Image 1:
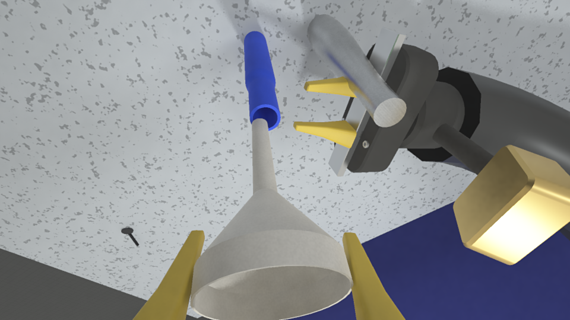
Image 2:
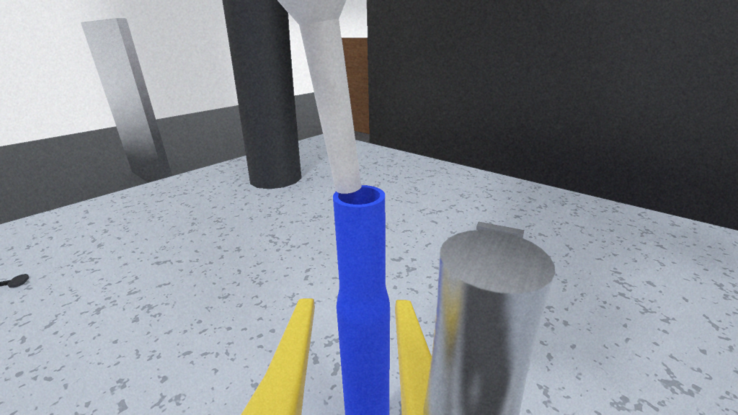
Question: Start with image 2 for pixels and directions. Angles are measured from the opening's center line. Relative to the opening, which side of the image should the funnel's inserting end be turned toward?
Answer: Left
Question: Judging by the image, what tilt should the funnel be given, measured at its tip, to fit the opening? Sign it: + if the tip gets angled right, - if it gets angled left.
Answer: -7°
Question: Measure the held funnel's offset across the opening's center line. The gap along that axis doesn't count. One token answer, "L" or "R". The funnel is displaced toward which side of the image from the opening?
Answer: L
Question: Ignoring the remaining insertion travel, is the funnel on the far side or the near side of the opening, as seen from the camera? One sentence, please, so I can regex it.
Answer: It is on the far side.
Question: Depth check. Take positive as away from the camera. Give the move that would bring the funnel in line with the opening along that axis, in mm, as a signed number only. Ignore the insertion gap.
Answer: -2.7
